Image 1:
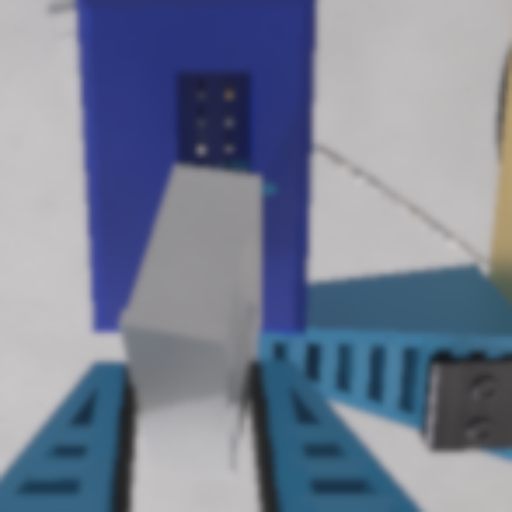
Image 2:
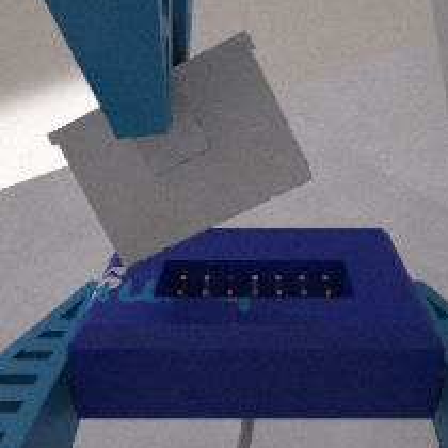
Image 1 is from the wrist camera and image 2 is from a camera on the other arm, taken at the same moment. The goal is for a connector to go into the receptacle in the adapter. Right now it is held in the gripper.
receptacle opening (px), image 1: (215, 179)
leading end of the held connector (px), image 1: (222, 248)
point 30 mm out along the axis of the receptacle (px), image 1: (217, 275)
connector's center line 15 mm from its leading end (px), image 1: (198, 344)
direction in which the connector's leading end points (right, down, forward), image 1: [0.25, -0.69, 0.68]
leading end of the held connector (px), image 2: (221, 215)
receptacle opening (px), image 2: (254, 277)
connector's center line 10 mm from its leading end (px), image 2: (193, 161)
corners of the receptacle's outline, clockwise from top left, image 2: (165, 259), (344, 259), (355, 297), (153, 297)
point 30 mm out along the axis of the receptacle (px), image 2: (254, 109)
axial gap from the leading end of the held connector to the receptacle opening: 0.0122 m
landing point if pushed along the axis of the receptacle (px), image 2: (223, 280)
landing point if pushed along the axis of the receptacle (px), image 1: (220, 212)
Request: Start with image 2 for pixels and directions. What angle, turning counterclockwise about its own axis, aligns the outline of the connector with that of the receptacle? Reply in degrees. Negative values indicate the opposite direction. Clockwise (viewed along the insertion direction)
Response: 1
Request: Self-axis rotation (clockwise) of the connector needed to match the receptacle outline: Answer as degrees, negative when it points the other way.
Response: -1
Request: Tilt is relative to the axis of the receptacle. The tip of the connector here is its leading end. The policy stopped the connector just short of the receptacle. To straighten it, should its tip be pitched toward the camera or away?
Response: Its tip should be pitched away from the camera.
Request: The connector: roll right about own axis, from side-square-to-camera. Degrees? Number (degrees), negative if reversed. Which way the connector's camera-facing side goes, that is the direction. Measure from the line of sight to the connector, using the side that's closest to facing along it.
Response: -13
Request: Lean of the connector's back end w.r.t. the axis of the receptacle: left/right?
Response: left
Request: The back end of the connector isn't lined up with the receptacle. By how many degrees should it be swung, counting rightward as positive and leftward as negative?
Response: +26°
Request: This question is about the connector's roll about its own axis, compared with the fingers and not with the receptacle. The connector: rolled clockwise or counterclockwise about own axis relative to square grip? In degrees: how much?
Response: 3 degrees counterclockwise
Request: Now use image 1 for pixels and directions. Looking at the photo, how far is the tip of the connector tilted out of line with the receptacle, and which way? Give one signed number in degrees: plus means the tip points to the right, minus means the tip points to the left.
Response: 13°
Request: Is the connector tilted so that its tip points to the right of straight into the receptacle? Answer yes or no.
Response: yes
